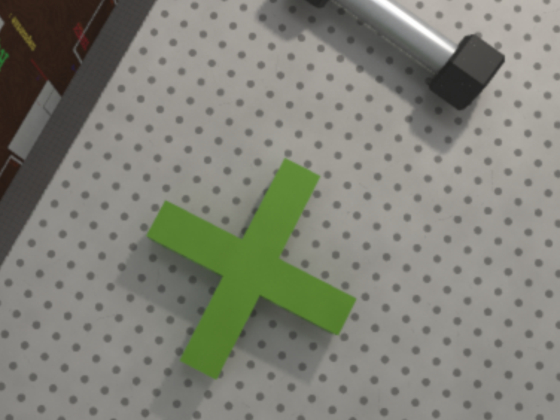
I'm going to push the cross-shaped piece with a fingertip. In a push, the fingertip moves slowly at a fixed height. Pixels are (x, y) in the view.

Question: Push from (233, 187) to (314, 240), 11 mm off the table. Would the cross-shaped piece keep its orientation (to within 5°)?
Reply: No

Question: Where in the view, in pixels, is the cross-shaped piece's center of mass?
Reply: (249, 268)

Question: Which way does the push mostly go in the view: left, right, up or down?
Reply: right
